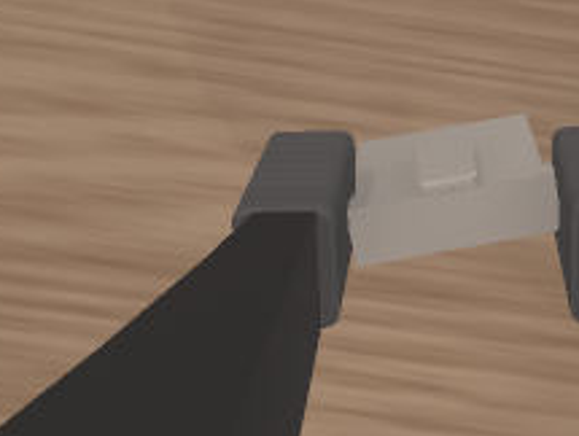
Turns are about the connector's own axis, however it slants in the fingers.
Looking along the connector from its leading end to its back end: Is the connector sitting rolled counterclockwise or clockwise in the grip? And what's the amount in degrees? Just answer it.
Clockwise, 8 deg
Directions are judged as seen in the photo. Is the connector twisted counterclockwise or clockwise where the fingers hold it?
Counterclockwise
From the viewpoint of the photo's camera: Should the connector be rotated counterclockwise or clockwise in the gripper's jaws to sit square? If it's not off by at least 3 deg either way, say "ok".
Clockwise
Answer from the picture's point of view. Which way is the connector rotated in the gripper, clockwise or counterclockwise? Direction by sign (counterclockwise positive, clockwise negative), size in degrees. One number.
8
